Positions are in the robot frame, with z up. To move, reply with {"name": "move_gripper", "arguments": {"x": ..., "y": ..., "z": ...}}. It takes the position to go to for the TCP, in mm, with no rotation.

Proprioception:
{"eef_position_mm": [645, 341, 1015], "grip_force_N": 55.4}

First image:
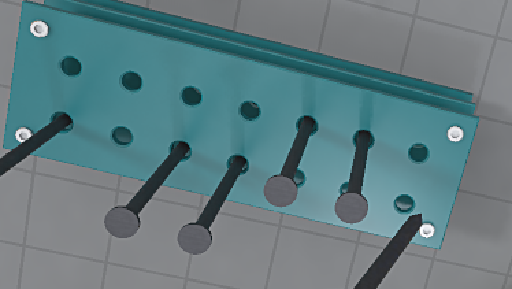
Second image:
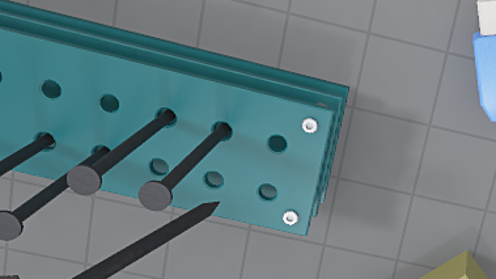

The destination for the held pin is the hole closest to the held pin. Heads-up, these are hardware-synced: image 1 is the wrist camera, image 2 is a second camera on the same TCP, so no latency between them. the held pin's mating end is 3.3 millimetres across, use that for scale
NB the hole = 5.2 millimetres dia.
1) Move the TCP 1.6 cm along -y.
{"name": "move_gripper", "arguments": {"x": 645, "y": 325, "z": 1015}}
